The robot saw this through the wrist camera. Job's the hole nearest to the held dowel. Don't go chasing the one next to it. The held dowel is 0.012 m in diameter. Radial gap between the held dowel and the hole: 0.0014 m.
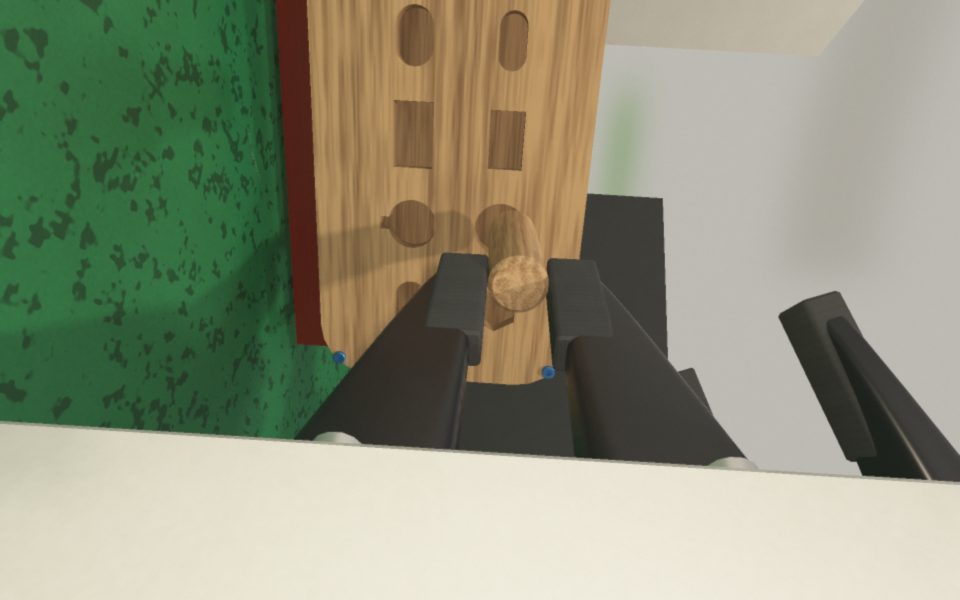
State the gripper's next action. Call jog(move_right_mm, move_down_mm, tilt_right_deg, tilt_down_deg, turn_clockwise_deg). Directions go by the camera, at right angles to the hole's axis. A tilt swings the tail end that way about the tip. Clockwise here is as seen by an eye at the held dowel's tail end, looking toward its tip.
jog(-3.2, 2.0, -1, -3, 0)
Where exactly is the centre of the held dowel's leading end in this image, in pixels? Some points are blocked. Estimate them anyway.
(512, 232)
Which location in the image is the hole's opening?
(500, 229)
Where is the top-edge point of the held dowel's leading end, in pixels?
(512, 213)
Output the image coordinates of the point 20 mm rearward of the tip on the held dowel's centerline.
(514, 255)
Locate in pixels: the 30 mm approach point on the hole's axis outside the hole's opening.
(499, 255)
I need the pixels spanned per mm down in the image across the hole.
3.5
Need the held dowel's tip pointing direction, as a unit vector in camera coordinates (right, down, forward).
[0.02, -0.38, 0.92]
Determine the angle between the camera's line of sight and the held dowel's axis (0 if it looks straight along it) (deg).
15.4°
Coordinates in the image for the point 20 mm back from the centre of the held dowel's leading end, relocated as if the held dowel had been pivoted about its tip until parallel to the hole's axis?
(512, 250)
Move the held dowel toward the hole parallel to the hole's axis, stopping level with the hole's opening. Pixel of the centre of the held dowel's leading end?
(511, 223)
